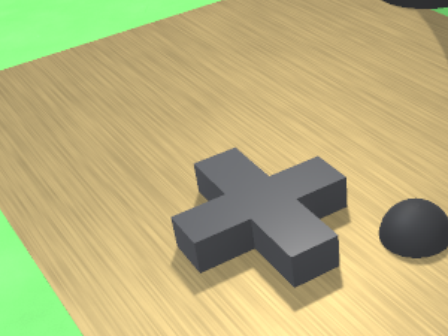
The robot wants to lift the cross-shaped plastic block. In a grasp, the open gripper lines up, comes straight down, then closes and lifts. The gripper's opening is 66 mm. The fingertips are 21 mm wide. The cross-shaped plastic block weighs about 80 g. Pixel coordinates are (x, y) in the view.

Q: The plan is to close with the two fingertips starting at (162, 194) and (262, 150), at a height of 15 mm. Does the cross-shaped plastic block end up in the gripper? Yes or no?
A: Yes
